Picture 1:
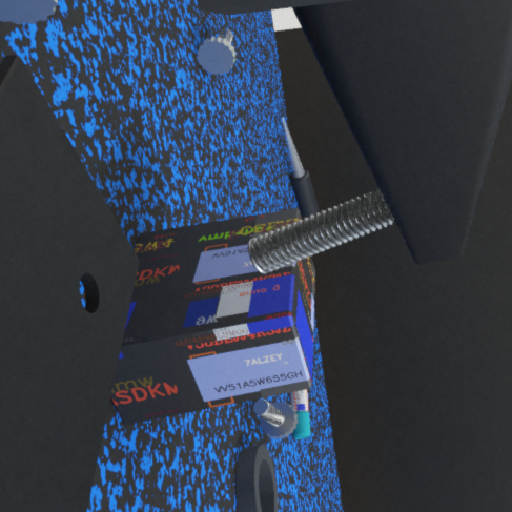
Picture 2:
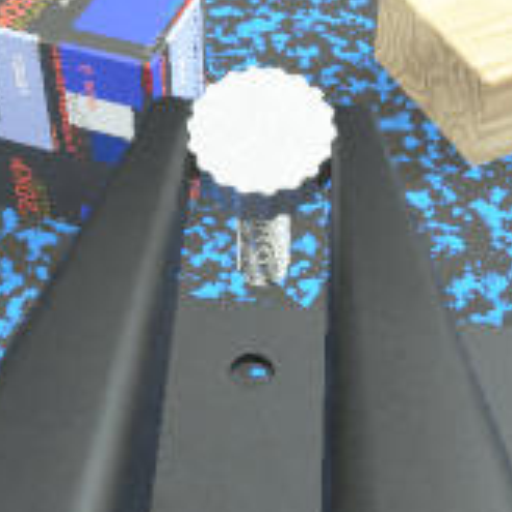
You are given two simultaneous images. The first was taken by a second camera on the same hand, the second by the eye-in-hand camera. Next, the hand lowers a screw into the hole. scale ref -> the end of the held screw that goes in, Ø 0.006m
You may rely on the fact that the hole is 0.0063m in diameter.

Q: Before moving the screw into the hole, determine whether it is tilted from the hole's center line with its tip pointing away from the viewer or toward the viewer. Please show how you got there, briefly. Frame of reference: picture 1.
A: If it were straight, the screw would be seen about 78° from end-on
It's seen about 66° from end-on
Its back end leans 78 - 66 = 12° toward the viewer, so its tip points away from the viewer
Answer: Away

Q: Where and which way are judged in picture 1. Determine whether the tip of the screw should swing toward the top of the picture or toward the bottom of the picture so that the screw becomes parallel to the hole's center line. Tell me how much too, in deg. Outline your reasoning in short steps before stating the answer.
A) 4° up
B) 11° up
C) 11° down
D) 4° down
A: Tip at (257, 256)
20 mm back along its center line: (376, 209)
If it were straight, that would be at (387, 234)
The difference has a component of 25.5 px toward the top of the picture
At about 6.47 px/mm, that's 25.5 / 6.47 = 3.9 mm
Its back end leans asin(3.9 / 20) = 11° that way, so its tip points toward the bottom of the picture
Answer: B

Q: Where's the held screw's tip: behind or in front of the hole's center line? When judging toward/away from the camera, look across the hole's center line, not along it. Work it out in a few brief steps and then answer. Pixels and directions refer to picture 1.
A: Picture 1: tip at (257, 256), hole at (89, 293)
Picture 2: tip at (263, 266), hole at (251, 371)
Let g be the gap along the axis, d the offset away from picture 1's camera, and s the offset downward in picture 1
s ≈ -1.2 mm
In picture 1 it looks 22.5 mm out along the axis: 0.92 g + 0.4 d = 22.5
In picture 2 it looks 1.3 mm across the axis (right is positive): -0.61 d + 0.79 s = 1.3
Solving: g = 26.1 mm, d = -3.7 mm
Answer: In front

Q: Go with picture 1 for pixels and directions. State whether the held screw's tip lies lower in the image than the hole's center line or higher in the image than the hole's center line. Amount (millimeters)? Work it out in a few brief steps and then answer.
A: Tip at (257, 256), hole at (89, 293)
Gap along the axis ≈ 26.1 mm
Pushed straight in, it lands at (77, 287)
Its miss has a component of 7.7 px toward the top of the picture
Scale that way ≈ 6.63 px/mm
Offset = 7.7 / 6.63 = 1.2 mm
Answer: Higher, 1.2 mm
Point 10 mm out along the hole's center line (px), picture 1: (157, 281)
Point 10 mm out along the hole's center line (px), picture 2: (252, 326)
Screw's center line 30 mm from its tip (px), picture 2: (261, 141)
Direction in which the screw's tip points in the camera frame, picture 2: [0.02, 0.49, 0.87]
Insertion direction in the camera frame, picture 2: [0.00, 0.73, 0.69]
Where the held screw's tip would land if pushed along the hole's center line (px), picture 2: (260, 392)

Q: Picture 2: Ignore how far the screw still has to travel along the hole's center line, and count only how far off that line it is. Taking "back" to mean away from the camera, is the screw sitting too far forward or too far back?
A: too far forward

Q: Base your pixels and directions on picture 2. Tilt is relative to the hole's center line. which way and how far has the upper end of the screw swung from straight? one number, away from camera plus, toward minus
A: -17°

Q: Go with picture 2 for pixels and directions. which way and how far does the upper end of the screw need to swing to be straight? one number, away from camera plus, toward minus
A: +17°

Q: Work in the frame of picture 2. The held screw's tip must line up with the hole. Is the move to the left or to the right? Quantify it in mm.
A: Left, 1.3 mm
